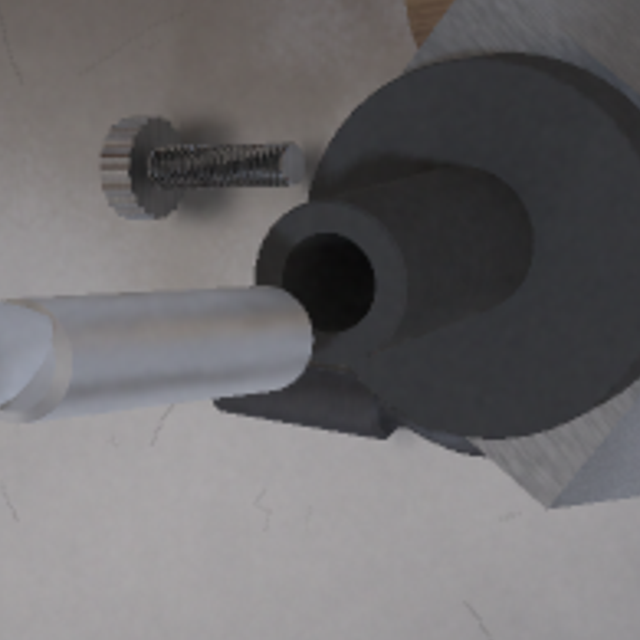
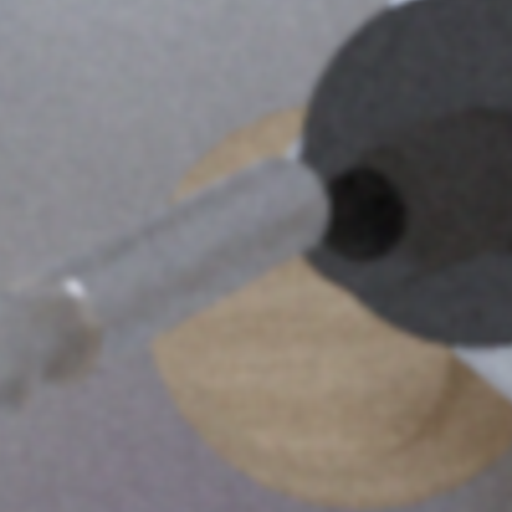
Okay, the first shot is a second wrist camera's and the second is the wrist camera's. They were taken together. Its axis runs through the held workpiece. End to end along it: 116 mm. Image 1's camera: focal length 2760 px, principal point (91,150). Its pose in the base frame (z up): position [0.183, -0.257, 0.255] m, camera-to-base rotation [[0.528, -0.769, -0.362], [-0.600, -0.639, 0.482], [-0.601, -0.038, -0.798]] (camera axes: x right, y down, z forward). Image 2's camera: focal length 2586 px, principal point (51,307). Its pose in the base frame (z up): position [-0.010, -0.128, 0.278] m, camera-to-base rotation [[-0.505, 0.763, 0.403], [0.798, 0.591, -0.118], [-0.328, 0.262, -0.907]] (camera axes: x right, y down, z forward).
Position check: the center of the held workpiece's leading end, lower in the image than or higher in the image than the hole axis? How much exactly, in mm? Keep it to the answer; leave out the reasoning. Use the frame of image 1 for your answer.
Lower, 3 mm
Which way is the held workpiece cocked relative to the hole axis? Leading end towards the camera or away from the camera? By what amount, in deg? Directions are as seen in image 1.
Away, 3°
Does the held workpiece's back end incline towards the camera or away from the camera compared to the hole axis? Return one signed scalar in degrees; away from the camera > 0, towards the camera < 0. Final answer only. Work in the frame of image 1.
-3
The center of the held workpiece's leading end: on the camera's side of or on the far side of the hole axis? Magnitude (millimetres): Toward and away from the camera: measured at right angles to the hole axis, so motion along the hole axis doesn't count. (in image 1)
0 mm
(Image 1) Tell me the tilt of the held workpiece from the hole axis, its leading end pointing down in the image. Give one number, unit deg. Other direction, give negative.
6
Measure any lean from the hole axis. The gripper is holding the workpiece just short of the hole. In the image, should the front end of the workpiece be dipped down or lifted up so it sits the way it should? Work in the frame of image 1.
up
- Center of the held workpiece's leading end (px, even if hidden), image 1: (268,338)
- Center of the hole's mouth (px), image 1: (328,282)
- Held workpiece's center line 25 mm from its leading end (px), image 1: (157,348)
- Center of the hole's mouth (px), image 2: (361,215)
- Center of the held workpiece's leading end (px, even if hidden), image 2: (284,204)
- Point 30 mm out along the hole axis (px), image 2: (249,249)
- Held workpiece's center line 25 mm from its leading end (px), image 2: (180,260)
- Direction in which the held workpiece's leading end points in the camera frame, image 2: [0.47, -0.25, 0.84]
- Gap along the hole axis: 18 mm
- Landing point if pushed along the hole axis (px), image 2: (349,186)
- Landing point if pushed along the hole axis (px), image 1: (339,313)
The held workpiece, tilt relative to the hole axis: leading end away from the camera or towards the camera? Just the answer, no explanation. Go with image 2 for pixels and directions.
Towards
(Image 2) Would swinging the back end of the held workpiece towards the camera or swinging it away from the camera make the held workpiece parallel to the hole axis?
Towards
